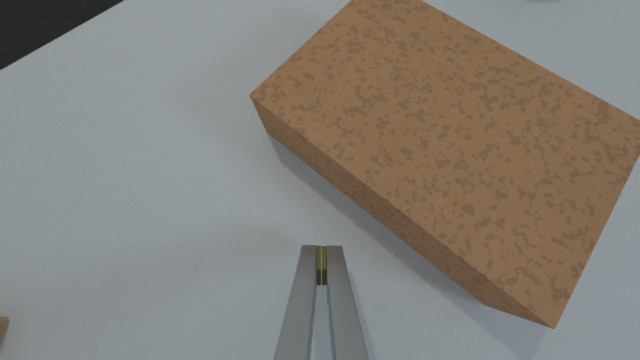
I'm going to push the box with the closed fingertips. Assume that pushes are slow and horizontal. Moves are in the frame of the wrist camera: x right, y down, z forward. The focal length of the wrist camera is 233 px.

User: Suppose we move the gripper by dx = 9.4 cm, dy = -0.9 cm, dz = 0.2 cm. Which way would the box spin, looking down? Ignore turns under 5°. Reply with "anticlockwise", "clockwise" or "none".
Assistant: anticlockwise

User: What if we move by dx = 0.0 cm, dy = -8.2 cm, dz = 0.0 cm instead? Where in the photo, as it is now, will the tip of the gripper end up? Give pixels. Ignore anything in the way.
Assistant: [321, 108]
